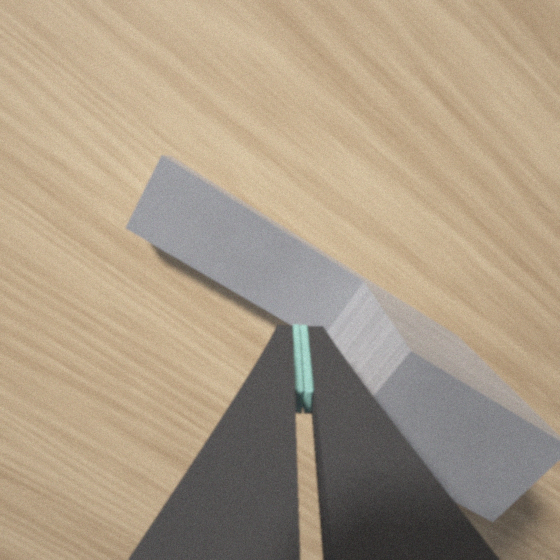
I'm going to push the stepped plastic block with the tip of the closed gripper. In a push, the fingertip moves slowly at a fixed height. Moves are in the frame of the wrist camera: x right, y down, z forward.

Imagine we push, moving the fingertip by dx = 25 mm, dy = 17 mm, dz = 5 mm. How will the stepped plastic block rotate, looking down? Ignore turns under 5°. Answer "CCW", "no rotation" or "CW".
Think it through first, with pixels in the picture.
The push goes from (299, 334) to (383, 388).
In the picture, it goes mostly right.
The center of mass is at (374, 345). Projected to the push's height, it's at (397, 393).
The push's line passes through the center of mass.
Pushing right, through the center of mass, slides it with almost no turn.
Answer: no rotation
